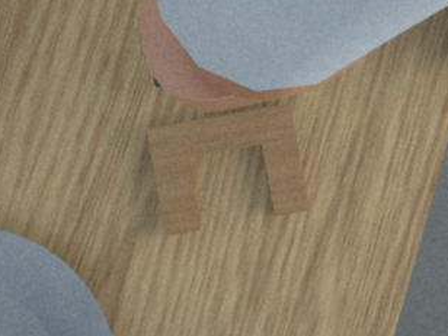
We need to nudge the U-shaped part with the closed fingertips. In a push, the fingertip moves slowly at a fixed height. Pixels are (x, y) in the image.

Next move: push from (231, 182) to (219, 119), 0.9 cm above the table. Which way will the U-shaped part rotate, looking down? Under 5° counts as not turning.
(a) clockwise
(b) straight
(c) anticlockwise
b
